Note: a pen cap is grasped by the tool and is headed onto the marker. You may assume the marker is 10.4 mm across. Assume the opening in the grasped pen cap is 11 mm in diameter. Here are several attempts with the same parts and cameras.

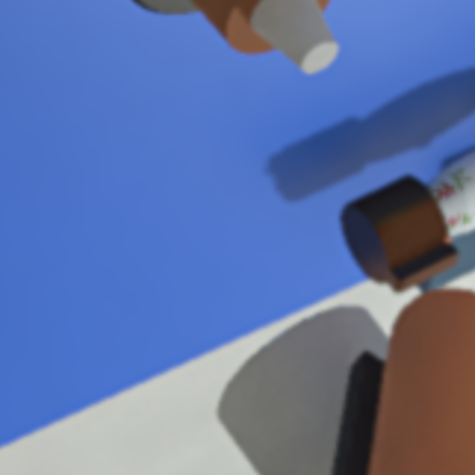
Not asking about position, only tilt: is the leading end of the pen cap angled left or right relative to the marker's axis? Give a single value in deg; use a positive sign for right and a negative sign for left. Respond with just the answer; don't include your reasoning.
-1
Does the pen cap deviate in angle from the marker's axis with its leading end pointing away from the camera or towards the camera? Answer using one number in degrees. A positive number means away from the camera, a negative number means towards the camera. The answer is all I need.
-2

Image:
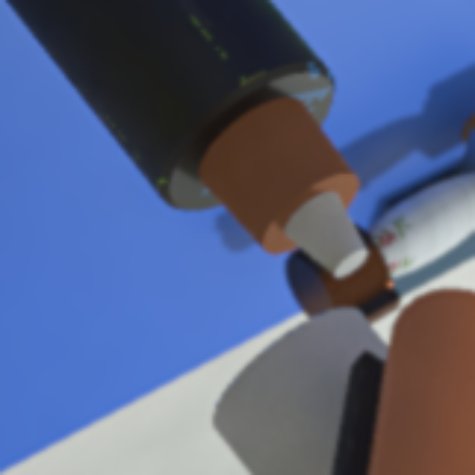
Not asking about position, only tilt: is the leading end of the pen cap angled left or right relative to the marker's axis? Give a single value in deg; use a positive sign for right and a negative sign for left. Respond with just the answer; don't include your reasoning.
-1
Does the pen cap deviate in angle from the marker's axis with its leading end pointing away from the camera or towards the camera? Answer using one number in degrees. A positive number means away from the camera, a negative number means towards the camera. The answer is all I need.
0

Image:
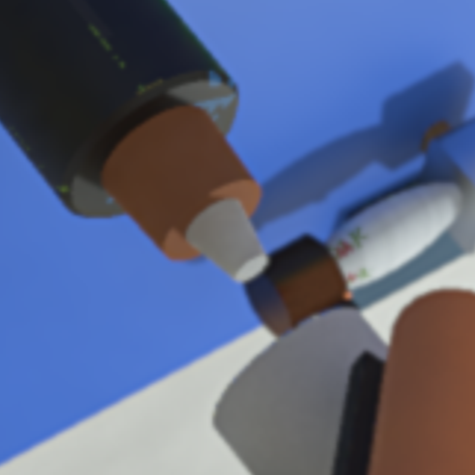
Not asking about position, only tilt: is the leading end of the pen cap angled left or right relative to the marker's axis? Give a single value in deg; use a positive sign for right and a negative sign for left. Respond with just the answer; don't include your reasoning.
0
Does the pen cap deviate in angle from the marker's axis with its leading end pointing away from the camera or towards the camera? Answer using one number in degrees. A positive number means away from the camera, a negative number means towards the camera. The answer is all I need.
-1

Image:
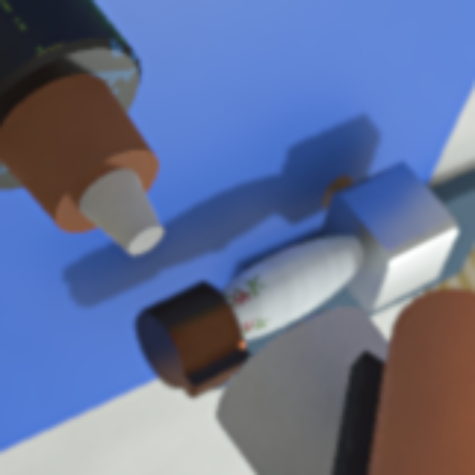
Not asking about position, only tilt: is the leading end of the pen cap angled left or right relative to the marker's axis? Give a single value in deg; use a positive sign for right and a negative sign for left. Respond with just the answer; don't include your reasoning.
1
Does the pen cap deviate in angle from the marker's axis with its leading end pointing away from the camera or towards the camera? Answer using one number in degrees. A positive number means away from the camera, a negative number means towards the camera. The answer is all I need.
2

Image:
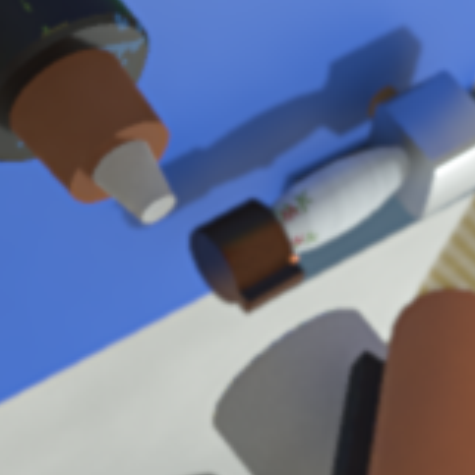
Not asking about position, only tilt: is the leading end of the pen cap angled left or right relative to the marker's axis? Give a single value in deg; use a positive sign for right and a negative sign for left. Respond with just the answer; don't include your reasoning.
0
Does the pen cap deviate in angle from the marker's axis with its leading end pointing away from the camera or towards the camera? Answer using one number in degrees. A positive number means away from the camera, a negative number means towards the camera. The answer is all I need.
0

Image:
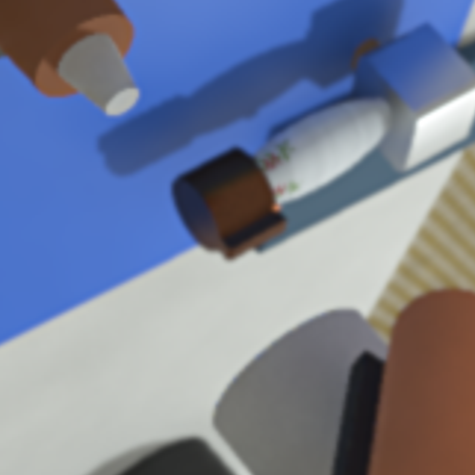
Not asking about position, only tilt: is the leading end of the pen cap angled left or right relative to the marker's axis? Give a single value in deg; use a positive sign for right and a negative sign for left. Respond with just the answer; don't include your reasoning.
0
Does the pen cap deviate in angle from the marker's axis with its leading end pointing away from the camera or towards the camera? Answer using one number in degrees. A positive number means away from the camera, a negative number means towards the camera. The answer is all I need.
0

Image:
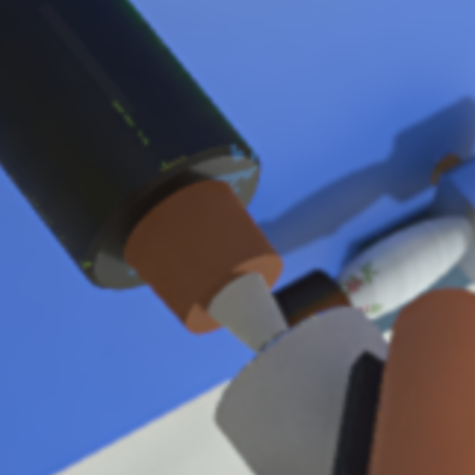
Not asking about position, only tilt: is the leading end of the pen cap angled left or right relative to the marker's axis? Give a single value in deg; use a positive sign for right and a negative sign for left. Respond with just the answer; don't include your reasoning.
0
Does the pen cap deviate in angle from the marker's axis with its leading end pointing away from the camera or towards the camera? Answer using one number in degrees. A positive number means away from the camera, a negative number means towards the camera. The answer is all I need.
0

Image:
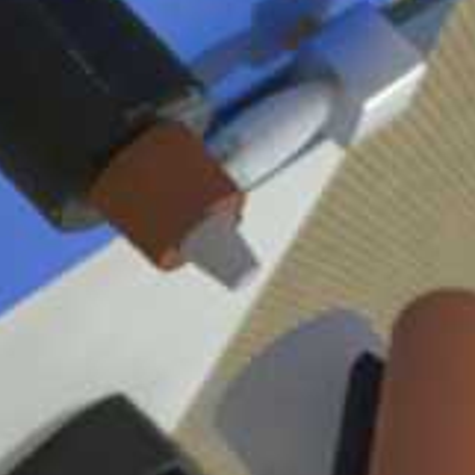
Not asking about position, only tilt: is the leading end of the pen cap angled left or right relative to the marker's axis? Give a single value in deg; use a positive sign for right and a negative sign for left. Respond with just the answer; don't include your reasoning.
4
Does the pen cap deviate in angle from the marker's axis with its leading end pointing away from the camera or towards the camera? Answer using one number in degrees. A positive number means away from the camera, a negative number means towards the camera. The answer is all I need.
8
